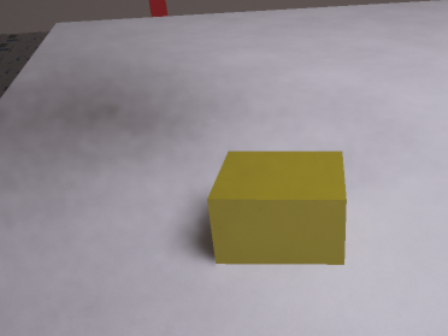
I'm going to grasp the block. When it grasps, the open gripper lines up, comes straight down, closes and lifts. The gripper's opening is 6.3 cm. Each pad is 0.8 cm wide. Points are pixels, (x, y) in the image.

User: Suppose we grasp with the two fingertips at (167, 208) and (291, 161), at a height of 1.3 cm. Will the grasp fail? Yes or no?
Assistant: Yes
